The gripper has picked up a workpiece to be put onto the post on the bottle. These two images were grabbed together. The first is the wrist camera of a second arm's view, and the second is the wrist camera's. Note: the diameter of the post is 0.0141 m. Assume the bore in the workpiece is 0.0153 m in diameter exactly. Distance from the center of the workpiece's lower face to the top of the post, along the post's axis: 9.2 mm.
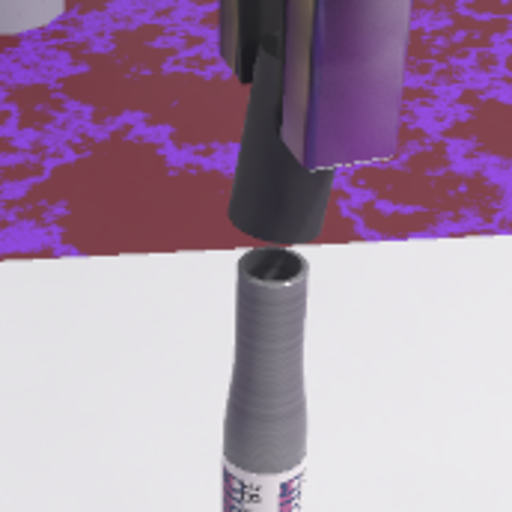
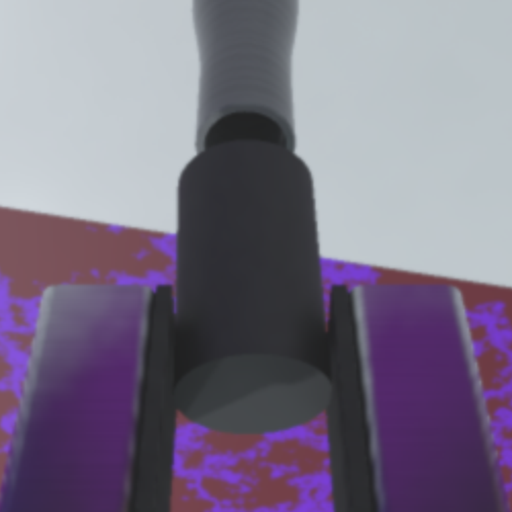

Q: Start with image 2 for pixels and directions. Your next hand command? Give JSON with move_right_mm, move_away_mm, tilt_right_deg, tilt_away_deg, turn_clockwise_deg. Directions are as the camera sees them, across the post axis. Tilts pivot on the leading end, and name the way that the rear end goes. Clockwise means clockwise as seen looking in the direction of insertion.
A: {"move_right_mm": 0.0, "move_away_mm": 0.1, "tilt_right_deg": -2, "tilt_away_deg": -10, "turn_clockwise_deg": 0}
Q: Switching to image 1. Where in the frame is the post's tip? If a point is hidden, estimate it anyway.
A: (272, 265)
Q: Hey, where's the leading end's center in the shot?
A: (274, 222)
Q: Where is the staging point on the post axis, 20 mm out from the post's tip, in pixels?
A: (277, 169)
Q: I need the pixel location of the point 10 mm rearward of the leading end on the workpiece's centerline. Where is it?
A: (285, 171)
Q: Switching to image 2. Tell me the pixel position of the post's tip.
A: (245, 145)
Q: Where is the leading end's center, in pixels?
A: (245, 186)
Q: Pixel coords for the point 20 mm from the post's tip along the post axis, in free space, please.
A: (245, 240)
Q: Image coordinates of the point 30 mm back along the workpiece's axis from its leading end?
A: (252, 382)
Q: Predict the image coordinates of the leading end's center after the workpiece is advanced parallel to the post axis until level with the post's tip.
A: (245, 145)
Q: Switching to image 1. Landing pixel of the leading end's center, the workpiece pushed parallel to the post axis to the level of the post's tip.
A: (272, 265)
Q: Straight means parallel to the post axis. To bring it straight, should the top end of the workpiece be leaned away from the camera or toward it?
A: Lean it 5 degrees toward the camera.
